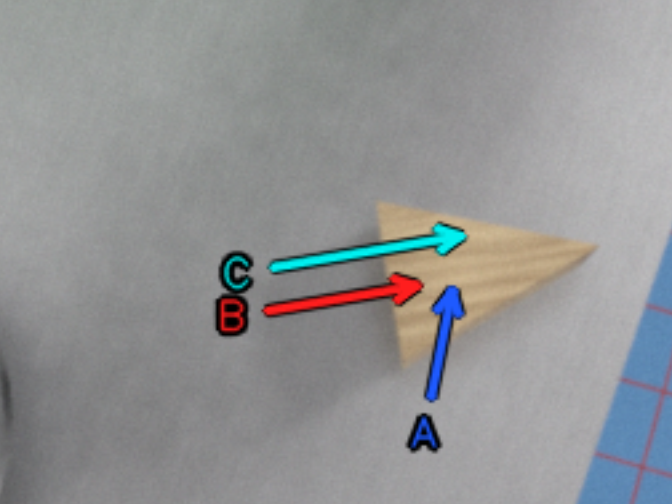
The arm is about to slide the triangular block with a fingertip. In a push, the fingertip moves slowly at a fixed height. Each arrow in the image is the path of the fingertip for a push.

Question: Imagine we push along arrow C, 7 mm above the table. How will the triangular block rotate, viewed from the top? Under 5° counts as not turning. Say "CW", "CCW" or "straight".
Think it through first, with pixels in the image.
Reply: The push goes from [273, 267] to [460, 236].
In the image, it goes mostly right.
The center of mass is at [456, 278]. Projected to the push's height, it's at [454, 283].
The push's line passes above the center of mass.
Pushing right, above the center of mass, turns it clockwise.
Answer: CW
